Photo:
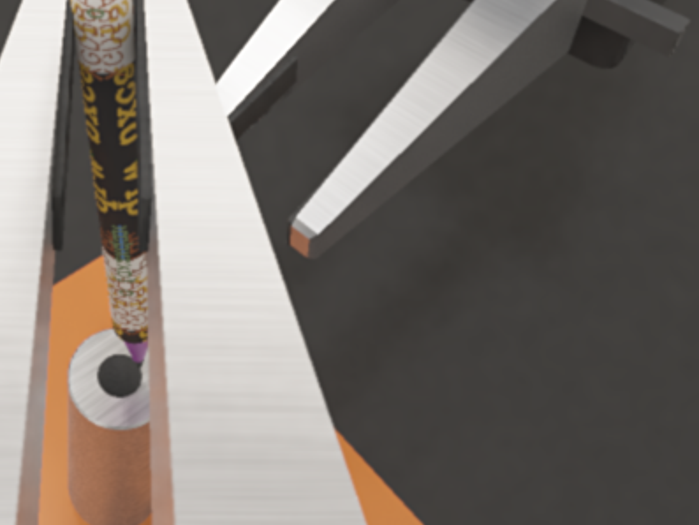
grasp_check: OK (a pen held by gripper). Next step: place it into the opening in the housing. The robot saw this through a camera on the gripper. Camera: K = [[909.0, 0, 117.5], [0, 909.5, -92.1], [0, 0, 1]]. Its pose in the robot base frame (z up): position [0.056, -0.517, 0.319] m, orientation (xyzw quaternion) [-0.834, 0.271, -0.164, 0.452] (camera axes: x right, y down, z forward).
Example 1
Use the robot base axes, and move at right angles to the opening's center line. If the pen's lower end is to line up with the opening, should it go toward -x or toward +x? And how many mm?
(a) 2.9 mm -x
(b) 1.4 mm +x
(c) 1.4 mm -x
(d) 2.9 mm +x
a
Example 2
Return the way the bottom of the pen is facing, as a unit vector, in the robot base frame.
[0.08, -0.06, -0.99]
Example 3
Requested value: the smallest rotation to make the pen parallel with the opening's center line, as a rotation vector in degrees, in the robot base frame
[3, 5, 0]
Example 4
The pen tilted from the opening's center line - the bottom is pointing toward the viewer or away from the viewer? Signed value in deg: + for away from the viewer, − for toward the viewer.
1
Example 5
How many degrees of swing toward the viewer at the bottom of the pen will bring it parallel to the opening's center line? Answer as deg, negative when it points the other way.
1
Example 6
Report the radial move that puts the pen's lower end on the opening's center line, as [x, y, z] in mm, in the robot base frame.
[-2.9, 2.4, 0.0]
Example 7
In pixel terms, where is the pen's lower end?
(139, 366)
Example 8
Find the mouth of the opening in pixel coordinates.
(119, 375)
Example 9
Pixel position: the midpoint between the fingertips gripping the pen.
(105, 14)
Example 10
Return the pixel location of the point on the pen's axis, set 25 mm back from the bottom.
(131, 286)
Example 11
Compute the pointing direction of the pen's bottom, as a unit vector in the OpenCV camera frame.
[0.07, 0.84, 0.54]
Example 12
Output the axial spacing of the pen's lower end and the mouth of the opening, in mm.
3.4
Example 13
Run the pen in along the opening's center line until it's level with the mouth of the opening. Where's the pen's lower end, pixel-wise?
(139, 376)
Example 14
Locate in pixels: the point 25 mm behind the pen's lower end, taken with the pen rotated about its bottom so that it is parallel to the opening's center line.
(145, 286)
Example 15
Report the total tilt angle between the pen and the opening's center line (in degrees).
6
